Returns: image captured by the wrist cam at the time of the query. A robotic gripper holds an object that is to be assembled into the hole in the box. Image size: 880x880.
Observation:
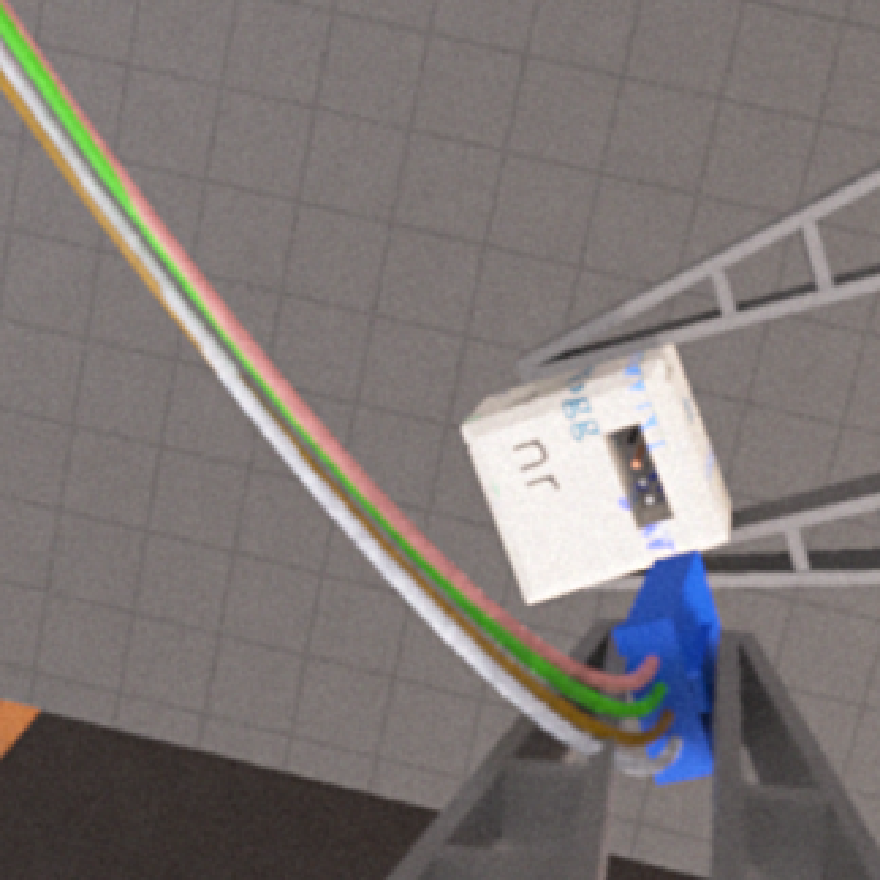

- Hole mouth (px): (638, 476)
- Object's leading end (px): (692, 609)
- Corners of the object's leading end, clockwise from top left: (653, 557), (697, 546), (731, 662), (686, 672)
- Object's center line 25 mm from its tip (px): (666, 693)
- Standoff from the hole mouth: 29.8 mm
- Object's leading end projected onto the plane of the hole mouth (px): (703, 529)

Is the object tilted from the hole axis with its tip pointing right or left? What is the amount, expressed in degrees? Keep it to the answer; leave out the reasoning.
Right, 3 degrees

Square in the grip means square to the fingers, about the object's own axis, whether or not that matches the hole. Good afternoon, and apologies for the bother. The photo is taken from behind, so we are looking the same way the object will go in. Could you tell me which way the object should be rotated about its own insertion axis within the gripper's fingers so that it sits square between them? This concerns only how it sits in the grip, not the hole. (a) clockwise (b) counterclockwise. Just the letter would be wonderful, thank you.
a

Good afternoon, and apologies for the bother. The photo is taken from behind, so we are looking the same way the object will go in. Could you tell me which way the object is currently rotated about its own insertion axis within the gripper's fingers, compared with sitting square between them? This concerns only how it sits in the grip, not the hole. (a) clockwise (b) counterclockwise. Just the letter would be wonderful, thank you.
b

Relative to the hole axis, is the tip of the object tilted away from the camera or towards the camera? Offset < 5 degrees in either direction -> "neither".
neither

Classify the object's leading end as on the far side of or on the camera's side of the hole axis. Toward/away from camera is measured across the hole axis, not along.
Far side

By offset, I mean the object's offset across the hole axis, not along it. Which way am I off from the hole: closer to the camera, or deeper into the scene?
Deeper into the scene.

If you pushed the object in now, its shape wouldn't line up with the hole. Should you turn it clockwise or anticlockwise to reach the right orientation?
Turn it anticlockwise.

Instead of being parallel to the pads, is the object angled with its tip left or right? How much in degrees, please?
Right, 5 degrees
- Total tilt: 3 degrees
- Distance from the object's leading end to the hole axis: 10.6 mm
